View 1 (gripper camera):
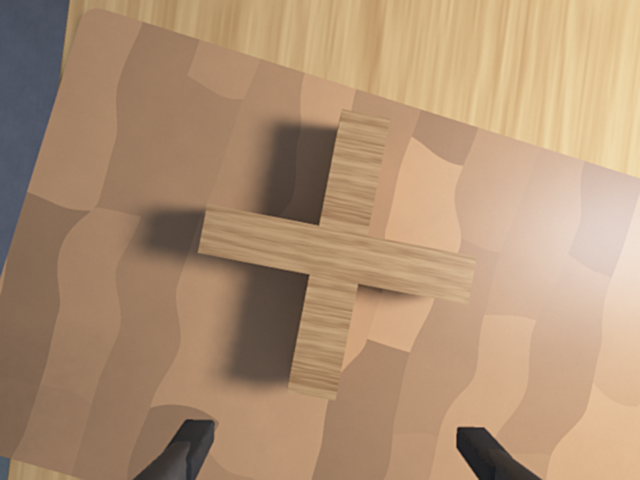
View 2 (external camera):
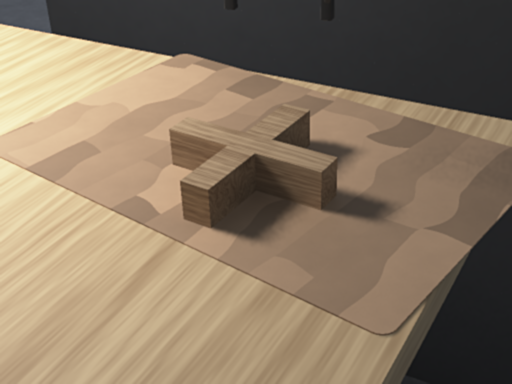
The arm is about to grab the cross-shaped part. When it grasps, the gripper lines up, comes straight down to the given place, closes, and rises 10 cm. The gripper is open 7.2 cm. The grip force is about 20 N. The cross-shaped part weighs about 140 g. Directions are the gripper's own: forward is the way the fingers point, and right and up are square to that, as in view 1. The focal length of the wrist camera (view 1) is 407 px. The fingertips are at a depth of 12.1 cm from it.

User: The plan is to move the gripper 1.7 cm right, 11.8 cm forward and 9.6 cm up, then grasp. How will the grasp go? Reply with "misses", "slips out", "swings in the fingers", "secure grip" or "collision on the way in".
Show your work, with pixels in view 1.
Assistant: Open fingertips: (297, 173) and (418, 178)
Their height above the table: 0.6 cm
Way in: clear.
The fingers overlap it by 2.8 cm from their tips.
Width at the pads: 2.6 cm
Once gripped, the pads press on it about 10° from head-on.
Weight: about 140 g
Center of mass: (336, 253), 4.6 cm horizontally from the middle of where it's gripped
The pads can hold that.
Answer: secure grip

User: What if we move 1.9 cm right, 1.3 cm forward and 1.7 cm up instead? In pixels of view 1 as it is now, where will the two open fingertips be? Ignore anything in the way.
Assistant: (285, 363) and (500, 370)

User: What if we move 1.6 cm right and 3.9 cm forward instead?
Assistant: (279, 385) and (460, 390)

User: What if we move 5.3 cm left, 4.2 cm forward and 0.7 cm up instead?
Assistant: (104, 360) and (286, 366)

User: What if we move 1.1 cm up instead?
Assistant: (216, 393) and (456, 400)

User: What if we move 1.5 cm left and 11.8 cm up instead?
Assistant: (178, 31) and (420, 43)
